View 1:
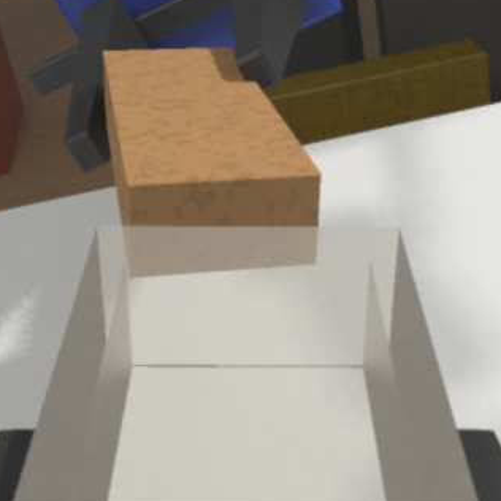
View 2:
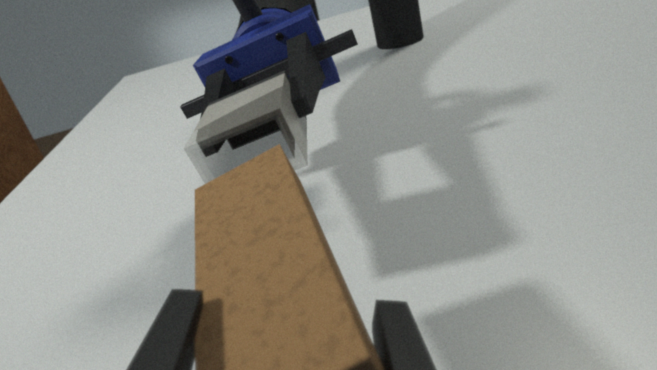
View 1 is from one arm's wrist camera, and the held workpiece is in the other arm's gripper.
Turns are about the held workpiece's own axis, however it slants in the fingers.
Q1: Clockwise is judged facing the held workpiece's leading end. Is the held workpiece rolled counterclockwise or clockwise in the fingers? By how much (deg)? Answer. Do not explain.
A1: clockwise, 28.5°

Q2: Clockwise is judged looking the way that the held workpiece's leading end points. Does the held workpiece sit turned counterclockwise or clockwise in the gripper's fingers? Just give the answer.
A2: counterclockwise

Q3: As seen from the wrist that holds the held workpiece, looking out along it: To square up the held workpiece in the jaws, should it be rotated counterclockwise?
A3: no
